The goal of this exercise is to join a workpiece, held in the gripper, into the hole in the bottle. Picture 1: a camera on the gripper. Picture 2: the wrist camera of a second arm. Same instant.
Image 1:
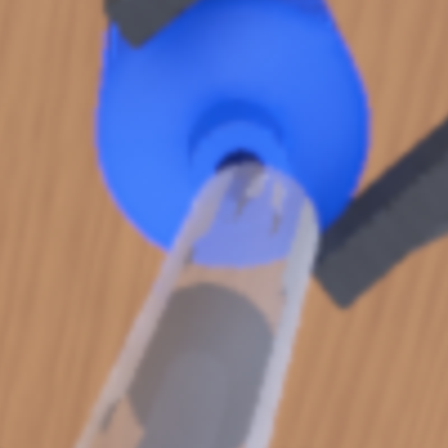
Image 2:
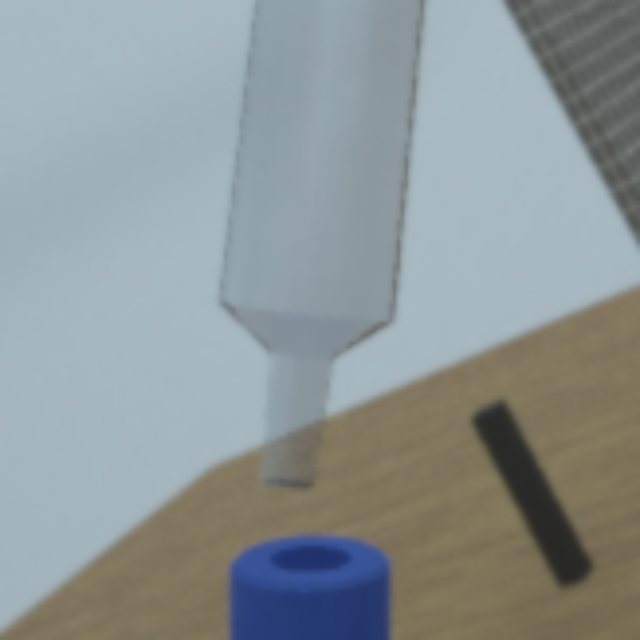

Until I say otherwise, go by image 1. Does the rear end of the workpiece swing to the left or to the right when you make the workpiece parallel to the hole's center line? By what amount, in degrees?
Right, 9.8 deg

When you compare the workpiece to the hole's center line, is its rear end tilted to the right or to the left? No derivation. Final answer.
Left

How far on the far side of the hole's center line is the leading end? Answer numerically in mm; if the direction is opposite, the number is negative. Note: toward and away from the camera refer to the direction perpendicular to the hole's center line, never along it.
0.5

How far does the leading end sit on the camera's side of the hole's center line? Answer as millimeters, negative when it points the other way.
-0.5

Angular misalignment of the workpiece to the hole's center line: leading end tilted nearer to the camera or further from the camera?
Further

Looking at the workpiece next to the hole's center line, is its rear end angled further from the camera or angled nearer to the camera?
Nearer

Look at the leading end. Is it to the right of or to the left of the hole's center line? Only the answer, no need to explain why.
Right

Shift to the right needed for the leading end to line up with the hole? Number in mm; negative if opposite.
-2.4
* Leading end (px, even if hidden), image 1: (266, 192)
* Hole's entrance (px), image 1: (240, 175)
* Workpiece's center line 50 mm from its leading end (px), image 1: (194, 391)
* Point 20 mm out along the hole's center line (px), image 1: (251, 239)
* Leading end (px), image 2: (287, 483)
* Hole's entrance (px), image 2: (310, 558)
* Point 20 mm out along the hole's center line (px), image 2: (309, 272)
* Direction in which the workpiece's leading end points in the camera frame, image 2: [-0.10, 0.97, -0.23]
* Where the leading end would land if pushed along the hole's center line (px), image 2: (287, 567)
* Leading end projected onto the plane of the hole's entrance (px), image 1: (263, 175)

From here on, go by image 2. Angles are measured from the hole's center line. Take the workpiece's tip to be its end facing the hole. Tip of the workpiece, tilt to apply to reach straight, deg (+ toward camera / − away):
-7.5°

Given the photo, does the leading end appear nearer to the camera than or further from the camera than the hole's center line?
Nearer

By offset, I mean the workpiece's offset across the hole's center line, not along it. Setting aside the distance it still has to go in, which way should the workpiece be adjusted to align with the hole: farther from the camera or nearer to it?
Farther
